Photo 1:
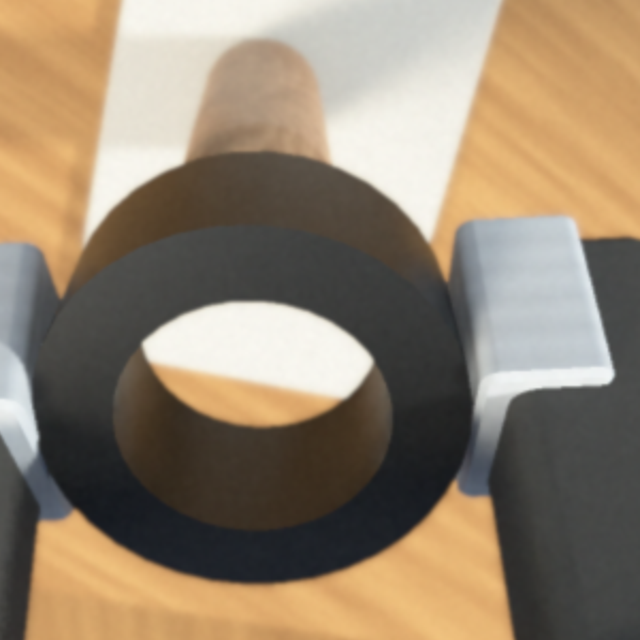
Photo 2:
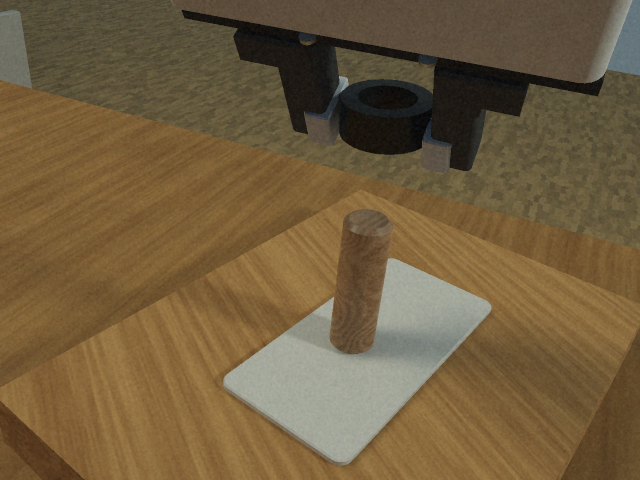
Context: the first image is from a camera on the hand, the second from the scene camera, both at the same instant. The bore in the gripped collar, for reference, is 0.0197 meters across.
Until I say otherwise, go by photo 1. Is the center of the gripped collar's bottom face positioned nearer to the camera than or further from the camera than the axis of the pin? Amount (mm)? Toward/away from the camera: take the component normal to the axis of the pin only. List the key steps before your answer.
Photo 1: leading end at (260, 327), pin at (256, 209)
Photo 2: leading end at (384, 133), pin at (368, 218)
Let g be the gap along the axis, d the offset away from photo 1's camera, and s the offset to the right in photo 1
s ≈ 0.8 mm
In photo 1 it looks 9.6 mm out along the axis: 0.32 g + 0.95 d - 0.01 s = 9.6
In photo 2 it looks 29.3 mm out along the axis: 0.88 g - 0.45 d - 0.16 s = 29.3
Solving: g = 32.9 mm, d = -1.0 mm
So: 1.0 mm nearer

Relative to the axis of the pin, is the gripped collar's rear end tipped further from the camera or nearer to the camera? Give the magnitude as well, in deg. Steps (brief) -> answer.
Leading end at (260, 327)
10 mm back along its center line: (254, 398)
If it were straight, that would be at (258, 385)
The difference has a component of 12.8 px further from the camera
At about 12.09 px/mm, that's 12.8 / 12.09 = 1.1 mm
Its rear end leans asin(1.1 / 10) = 6° that way, so its leading end points nearer to the camera
So: 6° further

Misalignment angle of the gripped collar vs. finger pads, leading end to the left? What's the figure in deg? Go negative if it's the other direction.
-2
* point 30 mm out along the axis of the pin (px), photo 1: (250, 322)
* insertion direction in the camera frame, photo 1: [-0.04, -0.38, 0.92]
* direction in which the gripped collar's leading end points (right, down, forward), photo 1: [-0.01, -0.48, 0.88]
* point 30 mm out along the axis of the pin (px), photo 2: (380, 142)
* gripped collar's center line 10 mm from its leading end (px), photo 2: (386, 106)
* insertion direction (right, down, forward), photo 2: [-0.08, 0.85, 0.52]
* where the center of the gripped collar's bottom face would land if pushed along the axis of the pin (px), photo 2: (372, 218)
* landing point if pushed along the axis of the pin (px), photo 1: (264, 200)

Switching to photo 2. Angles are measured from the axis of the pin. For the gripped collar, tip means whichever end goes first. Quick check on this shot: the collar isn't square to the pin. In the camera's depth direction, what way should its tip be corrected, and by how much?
Toward the camera, 5°

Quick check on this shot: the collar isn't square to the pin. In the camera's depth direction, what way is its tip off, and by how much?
Away from the camera, 5°
